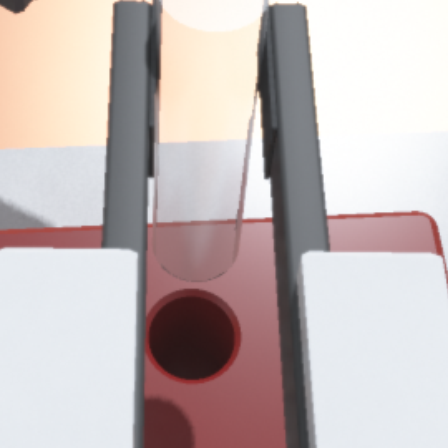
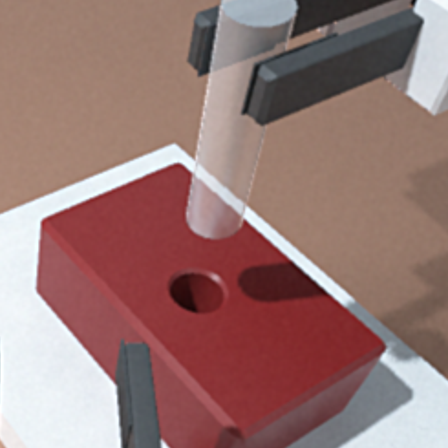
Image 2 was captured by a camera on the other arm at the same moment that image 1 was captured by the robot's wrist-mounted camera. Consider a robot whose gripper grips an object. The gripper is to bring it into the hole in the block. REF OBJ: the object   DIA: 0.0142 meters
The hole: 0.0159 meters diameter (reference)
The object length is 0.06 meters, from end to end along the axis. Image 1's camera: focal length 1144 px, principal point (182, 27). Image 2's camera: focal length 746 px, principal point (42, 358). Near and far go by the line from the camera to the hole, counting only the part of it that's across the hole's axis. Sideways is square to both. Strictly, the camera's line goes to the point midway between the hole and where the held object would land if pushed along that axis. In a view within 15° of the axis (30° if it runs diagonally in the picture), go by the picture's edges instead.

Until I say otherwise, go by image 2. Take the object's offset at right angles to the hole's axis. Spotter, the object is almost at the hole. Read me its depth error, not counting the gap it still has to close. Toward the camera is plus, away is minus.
+3 mm
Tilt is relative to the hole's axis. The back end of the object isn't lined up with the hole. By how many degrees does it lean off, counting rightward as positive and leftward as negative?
-4°
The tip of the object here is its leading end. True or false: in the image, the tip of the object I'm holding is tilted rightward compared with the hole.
True
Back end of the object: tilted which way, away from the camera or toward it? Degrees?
Toward the camera, 5°
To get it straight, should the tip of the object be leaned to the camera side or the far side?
Lean it 5° to the camera side.
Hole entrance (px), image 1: (191, 335)
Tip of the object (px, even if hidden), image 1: (195, 246)
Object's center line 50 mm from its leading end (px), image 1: (210, 41)
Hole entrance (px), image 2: (197, 290)
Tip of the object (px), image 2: (213, 220)
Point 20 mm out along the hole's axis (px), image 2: (214, 241)
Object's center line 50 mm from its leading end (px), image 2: (249, 48)
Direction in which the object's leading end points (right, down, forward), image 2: [0.05, 0.54, 0.84]
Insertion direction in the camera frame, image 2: [-0.06, 0.59, 0.80]
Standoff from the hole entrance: 29 mm
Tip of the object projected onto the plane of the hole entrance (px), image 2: (189, 295)
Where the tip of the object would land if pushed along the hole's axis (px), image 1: (189, 316)
